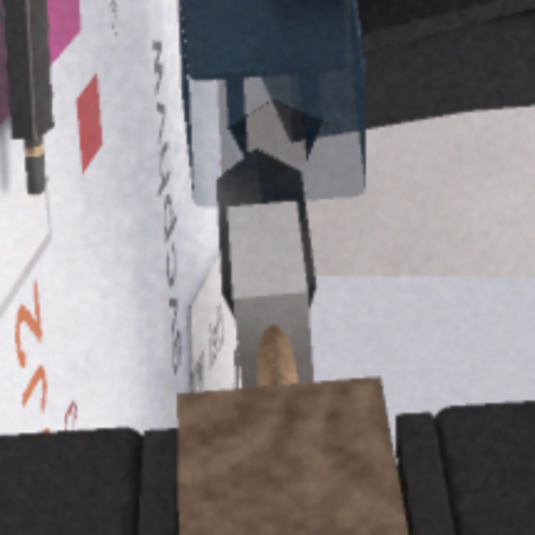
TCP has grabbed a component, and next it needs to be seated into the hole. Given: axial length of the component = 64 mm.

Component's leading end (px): (259, 185)
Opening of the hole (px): (276, 138)
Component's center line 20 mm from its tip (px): (273, 336)
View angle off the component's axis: 28.5°
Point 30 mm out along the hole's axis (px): (302, 458)
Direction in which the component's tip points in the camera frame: [-0.03, -0.56, 0.83]
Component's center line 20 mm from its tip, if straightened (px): (275, 406)
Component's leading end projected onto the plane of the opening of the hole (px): (253, 106)
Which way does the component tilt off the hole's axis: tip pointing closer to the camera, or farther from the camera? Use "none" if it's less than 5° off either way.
Farther
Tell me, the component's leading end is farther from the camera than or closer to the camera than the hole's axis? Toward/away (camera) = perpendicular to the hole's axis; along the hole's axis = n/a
Closer
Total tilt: 17.5°
